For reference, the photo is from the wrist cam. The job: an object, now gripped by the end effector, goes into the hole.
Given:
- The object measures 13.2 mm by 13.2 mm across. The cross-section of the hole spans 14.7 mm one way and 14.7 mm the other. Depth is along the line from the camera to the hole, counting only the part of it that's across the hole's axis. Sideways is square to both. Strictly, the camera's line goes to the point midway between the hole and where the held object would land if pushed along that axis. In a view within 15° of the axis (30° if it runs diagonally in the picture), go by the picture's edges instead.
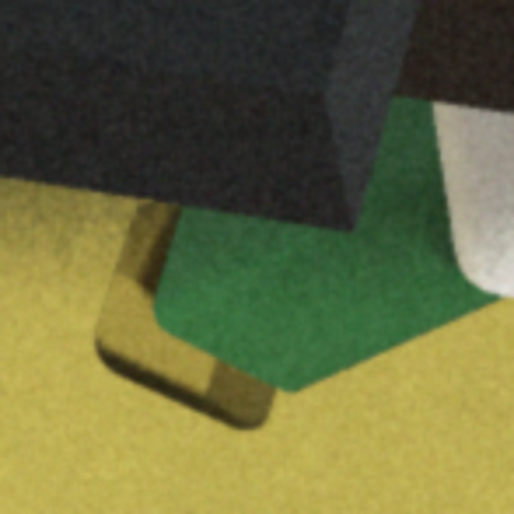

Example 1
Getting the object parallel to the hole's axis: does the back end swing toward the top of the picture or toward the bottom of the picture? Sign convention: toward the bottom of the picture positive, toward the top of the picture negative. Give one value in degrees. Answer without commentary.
-3
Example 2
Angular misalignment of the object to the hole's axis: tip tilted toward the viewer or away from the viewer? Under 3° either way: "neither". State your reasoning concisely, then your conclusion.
Tip at (249, 284)
20 mm back along its center line: (404, 202)
If it were straight, that would be at (390, 194)
The difference has a component of 8.0 px away from the viewer
At about 11.91 px/mm, that's 8.0 / 11.91 = 0.7 mm
Its back end leans asin(0.7 / 20) = 2° that way, so its tip points toward the viewer
Answer: neither
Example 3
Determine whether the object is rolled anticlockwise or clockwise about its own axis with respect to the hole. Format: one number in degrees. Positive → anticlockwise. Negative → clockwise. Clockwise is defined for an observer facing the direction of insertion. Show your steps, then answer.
Across its tip, its midline runs from (172, 243) to (323, 323)
Matched to the hole, that would run from (172, 243) to (323, 323)
So it's rolled about 0°
Answer: 0
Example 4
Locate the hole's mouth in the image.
(203, 314)
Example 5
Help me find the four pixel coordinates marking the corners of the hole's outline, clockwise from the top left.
(143, 189), (311, 272), (263, 440), (88, 359)
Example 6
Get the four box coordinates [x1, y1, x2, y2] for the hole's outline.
[88, 189, 311, 440]
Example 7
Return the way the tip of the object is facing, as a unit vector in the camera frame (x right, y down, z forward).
[-0.65, 0.24, 0.72]
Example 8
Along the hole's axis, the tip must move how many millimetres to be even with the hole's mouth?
7.5 mm
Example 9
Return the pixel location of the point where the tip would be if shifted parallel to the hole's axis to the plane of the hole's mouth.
(202, 314)
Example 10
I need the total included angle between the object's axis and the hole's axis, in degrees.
3
